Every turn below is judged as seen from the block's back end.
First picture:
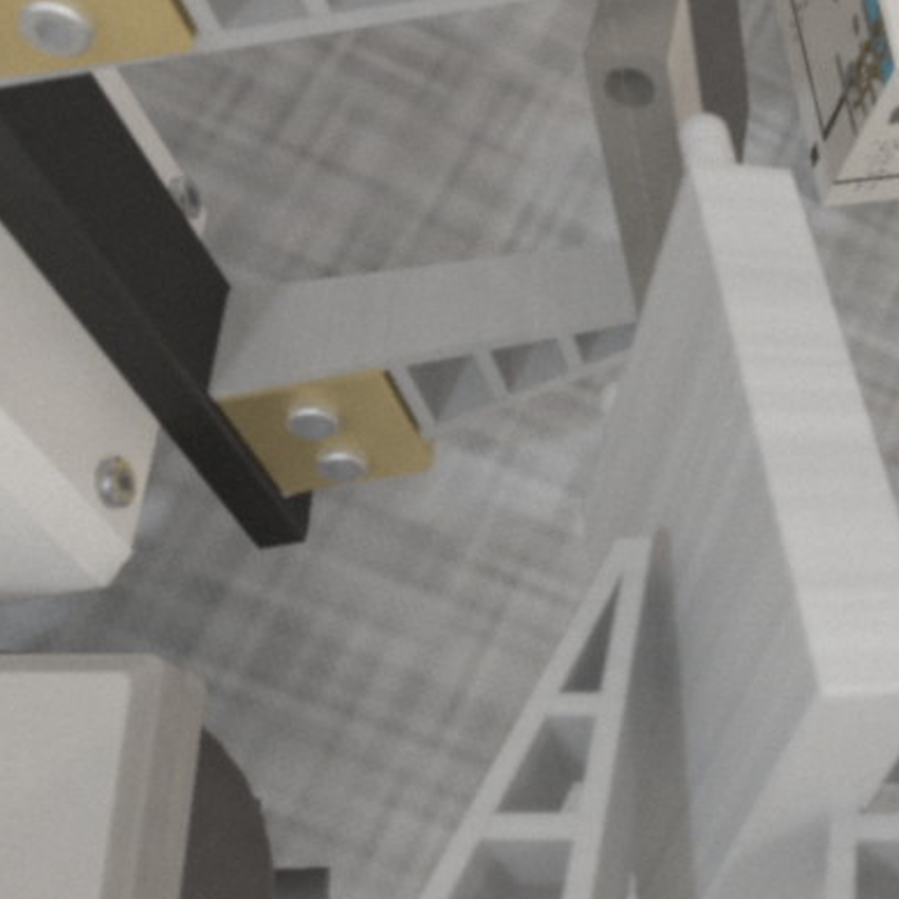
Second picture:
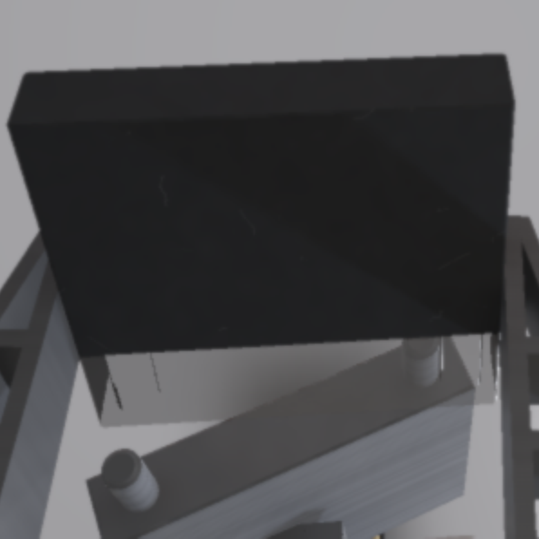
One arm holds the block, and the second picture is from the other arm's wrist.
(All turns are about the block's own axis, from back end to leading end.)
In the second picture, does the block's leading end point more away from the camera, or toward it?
Toward
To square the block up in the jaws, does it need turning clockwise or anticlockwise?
Anticlockwise
